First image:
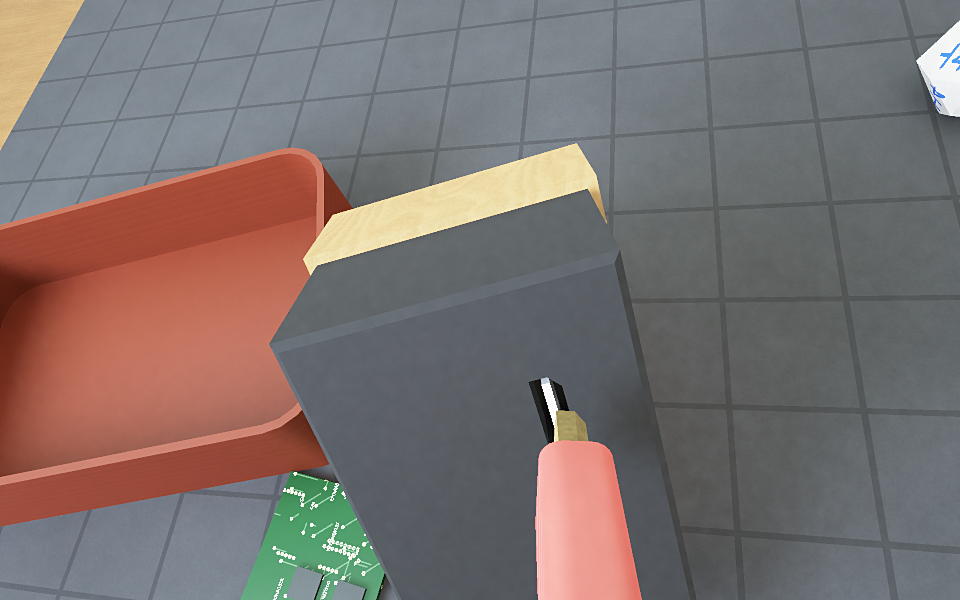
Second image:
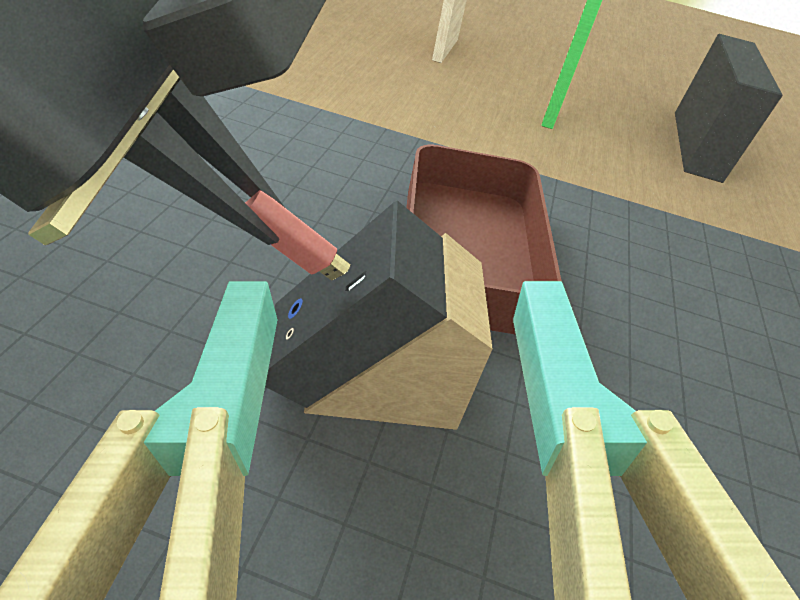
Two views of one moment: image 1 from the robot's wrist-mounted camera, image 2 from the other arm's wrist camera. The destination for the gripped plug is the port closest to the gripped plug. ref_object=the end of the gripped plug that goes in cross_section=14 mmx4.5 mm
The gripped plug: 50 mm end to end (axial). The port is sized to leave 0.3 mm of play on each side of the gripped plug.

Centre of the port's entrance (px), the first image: [554, 414]
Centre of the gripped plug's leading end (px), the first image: [568, 448]
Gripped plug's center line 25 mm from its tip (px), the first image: [583, 584]
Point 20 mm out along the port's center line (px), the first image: [568, 501]
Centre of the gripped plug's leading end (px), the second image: [339, 273]
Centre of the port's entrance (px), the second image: [355, 281]
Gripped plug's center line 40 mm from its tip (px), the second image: [267, 218]
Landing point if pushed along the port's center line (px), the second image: [354, 284]
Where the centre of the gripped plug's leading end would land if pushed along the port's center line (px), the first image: [561, 413]
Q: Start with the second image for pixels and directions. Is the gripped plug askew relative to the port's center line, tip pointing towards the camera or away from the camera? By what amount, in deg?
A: Towards, 1°
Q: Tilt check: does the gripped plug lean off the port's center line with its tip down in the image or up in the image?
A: Down
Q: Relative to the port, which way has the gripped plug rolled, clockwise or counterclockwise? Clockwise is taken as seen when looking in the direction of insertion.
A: Clockwise
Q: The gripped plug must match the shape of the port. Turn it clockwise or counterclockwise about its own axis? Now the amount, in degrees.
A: Counterclockwise, 17°
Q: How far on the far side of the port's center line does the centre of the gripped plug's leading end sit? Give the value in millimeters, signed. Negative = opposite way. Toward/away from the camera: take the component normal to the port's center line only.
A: -1
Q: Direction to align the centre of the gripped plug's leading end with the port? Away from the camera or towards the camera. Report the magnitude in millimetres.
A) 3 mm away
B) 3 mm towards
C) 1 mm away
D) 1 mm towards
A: C
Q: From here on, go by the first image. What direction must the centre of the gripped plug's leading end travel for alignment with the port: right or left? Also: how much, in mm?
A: Left, 1 mm
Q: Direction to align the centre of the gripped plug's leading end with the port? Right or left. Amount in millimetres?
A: Left, 1 mm
